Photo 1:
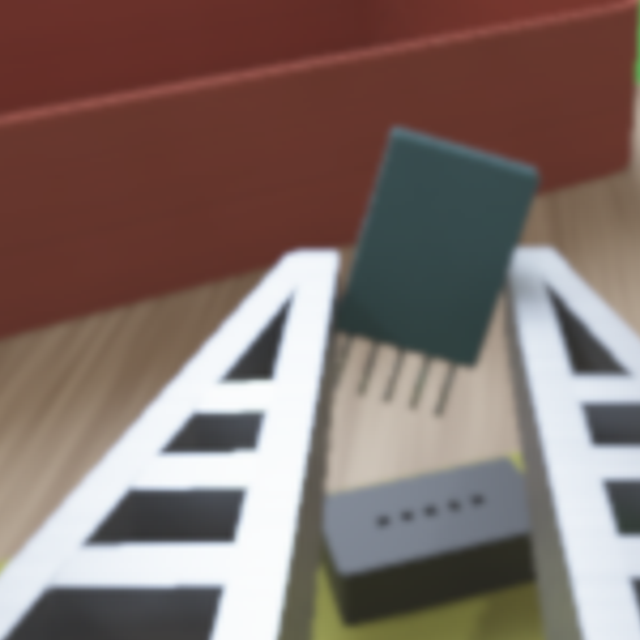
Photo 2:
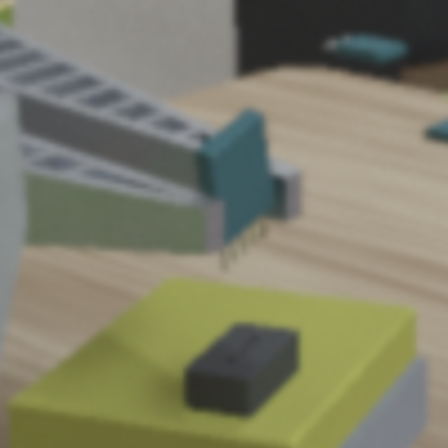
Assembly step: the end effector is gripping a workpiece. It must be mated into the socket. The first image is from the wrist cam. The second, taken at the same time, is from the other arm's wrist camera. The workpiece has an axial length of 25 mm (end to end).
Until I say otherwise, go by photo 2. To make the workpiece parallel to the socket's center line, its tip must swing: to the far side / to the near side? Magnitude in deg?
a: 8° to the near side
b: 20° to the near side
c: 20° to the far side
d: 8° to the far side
b
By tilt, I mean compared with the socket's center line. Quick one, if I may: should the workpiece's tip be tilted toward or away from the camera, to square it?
Toward
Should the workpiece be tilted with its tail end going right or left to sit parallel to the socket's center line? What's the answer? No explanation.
right
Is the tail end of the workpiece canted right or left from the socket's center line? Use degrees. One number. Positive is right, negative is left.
-4
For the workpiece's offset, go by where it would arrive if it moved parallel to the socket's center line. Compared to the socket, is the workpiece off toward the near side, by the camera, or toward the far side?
Toward the far side, 4.7 mm.
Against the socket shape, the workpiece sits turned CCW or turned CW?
CW
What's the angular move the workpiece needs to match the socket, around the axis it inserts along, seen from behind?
17 degrees counterclockwise
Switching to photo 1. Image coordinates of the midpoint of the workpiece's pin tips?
(386, 401)
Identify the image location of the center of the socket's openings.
(431, 510)
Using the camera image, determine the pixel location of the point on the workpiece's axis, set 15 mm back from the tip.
(432, 256)
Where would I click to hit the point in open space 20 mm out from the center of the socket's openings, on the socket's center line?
(427, 343)
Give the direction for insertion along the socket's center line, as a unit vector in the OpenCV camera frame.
[0.03, 0.91, 0.40]
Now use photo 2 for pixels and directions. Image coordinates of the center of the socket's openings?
(242, 349)
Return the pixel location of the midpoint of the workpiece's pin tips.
(244, 252)
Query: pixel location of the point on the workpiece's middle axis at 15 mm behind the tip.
(235, 181)
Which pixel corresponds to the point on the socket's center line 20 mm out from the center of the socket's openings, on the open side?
(239, 234)
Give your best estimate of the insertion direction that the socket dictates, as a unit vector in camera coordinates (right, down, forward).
[0.02, 0.98, 0.21]
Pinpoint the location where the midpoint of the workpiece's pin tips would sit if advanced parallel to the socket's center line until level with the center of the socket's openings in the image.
(247, 338)
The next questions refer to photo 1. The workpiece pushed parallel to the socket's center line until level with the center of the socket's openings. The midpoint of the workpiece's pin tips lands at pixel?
(391, 527)
